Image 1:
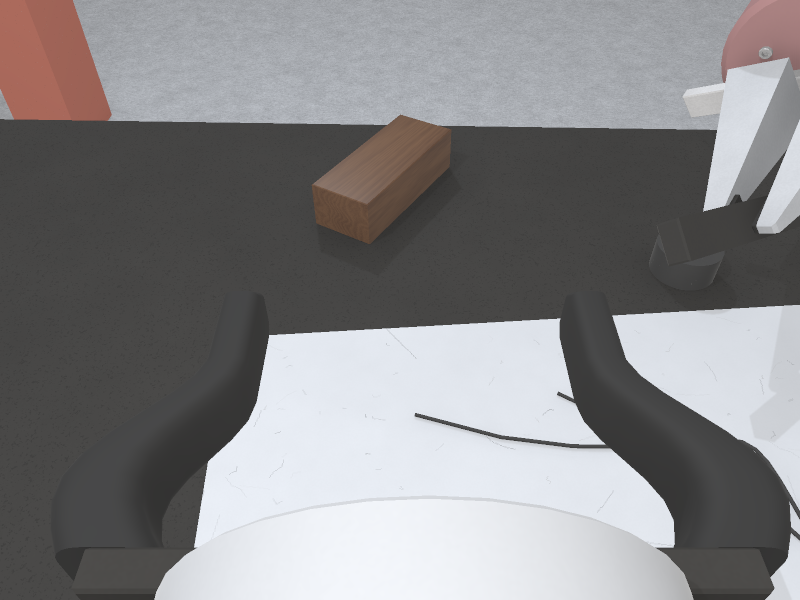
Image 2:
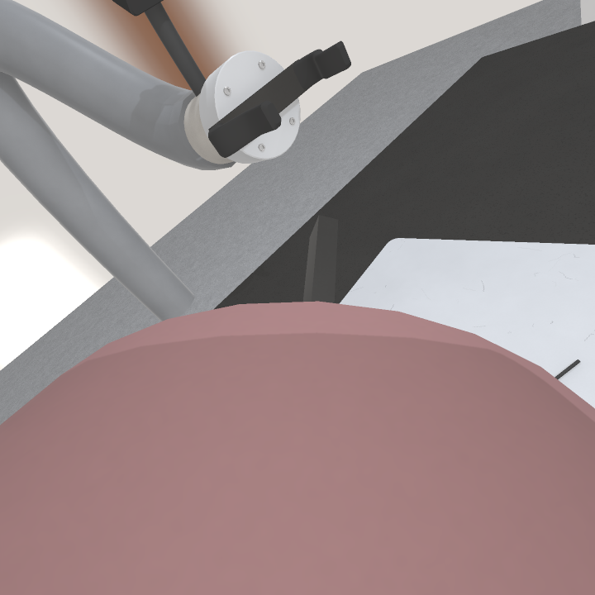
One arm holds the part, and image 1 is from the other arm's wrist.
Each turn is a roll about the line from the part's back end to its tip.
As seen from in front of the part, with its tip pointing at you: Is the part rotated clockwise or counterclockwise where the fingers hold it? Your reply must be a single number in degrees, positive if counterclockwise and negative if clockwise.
15

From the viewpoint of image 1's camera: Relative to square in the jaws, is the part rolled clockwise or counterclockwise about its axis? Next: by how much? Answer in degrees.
counterclockwise, 15°

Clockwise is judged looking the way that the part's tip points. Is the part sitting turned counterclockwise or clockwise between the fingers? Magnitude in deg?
clockwise, 15°
